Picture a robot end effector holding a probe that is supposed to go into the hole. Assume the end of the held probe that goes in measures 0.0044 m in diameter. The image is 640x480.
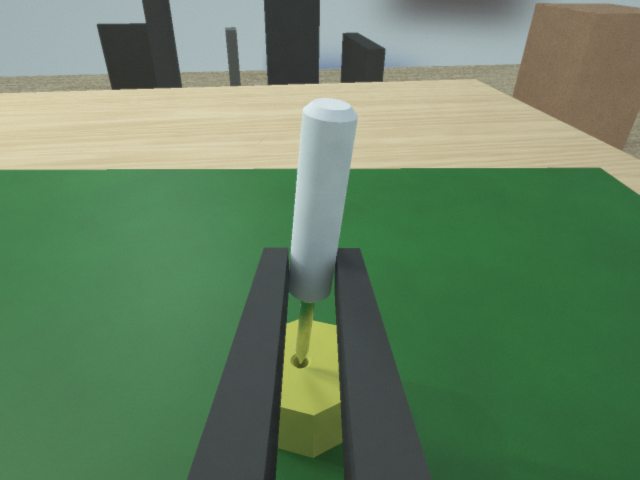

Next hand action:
Tilt the probe's rear end 5° left, pivoting on its tip. Shift the probe 2.5 mm to the far side. Then push it straight in.
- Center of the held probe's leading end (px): [300, 363]
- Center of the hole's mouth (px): [300, 360]
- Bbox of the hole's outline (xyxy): [292, 354, 308, 366]
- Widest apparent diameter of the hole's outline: 16 px
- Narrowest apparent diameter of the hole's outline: 12 px
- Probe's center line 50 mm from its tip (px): [315, 238]
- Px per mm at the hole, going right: 2.9
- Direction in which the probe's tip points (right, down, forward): [-0.11, 0.83, 0.55]
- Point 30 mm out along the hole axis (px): [300, 292]
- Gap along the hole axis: 1.5 mm
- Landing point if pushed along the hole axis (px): [300, 366]
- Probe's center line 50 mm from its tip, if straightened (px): [299, 237]
